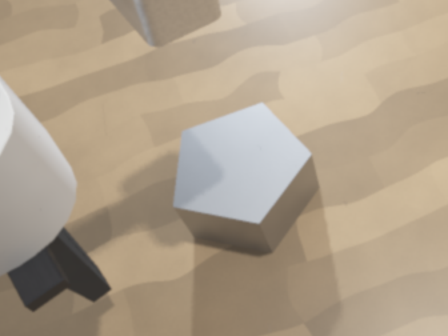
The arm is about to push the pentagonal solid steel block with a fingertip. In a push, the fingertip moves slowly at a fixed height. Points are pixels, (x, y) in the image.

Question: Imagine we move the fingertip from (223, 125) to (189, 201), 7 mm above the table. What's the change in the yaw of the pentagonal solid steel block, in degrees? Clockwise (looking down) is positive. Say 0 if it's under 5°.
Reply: -43
